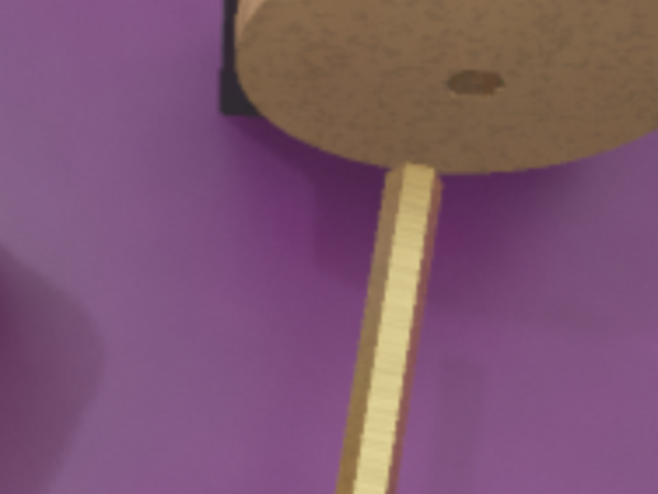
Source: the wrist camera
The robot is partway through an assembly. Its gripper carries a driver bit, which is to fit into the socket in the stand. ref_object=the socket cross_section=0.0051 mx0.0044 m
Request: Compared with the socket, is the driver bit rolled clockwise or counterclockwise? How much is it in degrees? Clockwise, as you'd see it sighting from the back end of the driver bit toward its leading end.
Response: Can't tell exactly from this view: somewhere between 7.0 degrees clockwise and 22.0 degrees counterclockwise. A closer look or another angle would help.

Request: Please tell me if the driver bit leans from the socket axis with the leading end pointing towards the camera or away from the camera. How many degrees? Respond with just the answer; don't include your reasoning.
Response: away, 7.2 degrees

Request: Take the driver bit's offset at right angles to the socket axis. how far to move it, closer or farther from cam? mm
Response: farther, 2.0 mm

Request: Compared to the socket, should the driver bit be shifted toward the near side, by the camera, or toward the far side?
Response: Toward the far side, 2.0 mm.

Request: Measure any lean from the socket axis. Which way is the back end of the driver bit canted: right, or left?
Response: It's canted left.

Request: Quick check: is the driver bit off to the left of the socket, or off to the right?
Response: It's off to the left.

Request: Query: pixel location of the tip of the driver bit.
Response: (415, 175)

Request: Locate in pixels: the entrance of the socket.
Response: (475, 85)

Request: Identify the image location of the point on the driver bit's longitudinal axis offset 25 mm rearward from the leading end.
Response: (370, 464)

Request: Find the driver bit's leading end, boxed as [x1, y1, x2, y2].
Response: [388, 160, 441, 189]

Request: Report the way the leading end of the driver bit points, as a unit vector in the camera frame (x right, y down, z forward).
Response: [0.15, -0.96, 0.23]

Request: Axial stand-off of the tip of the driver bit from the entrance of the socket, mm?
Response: 8.7 mm

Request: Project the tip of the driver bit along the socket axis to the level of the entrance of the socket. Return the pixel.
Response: (416, 74)
